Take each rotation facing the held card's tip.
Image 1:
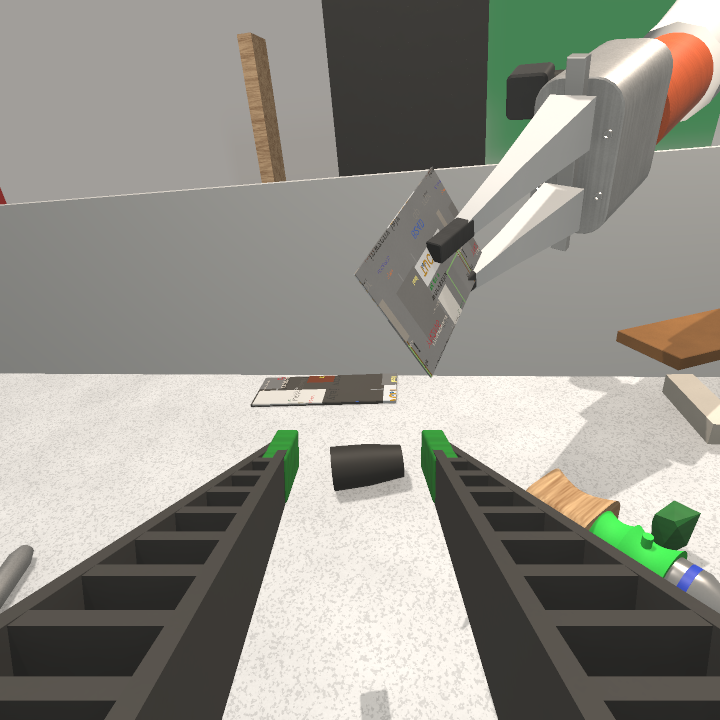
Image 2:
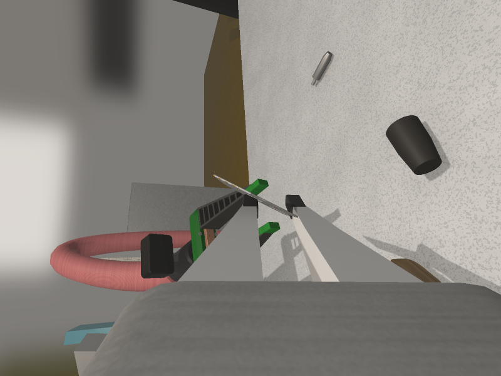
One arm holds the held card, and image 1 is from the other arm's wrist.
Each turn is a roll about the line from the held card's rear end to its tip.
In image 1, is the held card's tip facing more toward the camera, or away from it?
toward

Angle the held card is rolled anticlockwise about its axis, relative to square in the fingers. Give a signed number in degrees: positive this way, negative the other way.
26
